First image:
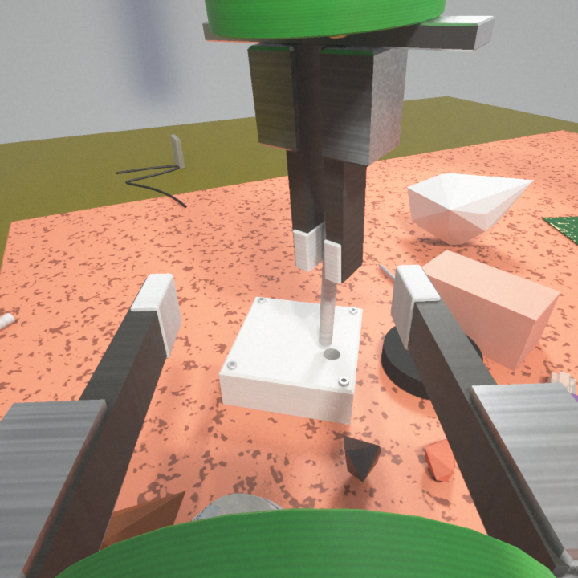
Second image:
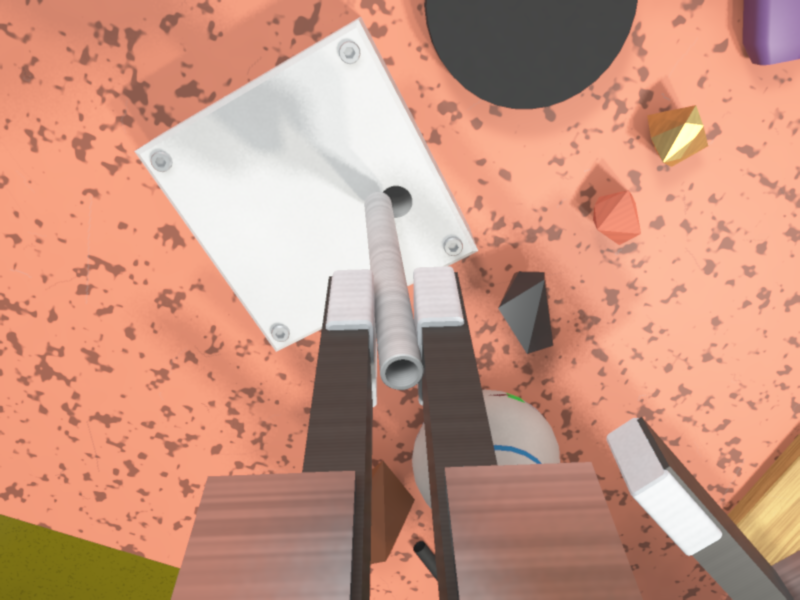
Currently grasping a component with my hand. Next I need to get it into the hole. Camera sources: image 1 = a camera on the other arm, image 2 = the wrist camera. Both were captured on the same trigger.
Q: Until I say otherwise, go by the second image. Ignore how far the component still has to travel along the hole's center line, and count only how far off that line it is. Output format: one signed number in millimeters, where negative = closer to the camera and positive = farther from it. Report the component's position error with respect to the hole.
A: -0.9

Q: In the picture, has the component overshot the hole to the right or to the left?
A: It has overshot to the left.

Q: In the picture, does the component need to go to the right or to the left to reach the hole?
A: It needs to go to the right.

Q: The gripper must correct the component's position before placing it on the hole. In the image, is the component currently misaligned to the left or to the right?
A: To the left

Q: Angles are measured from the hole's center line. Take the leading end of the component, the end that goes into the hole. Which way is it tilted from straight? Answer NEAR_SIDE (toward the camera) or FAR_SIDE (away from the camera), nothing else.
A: NEAR_SIDE

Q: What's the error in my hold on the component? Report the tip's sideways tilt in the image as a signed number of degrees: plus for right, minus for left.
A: -3°

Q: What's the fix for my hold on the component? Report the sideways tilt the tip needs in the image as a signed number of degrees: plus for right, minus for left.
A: 3°
